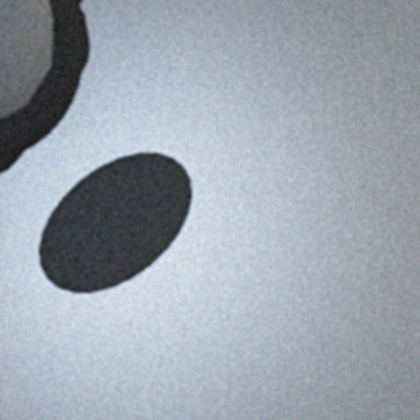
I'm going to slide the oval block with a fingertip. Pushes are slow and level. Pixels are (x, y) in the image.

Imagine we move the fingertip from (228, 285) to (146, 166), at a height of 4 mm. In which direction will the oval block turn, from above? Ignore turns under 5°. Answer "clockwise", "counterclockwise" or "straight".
counterclockwise
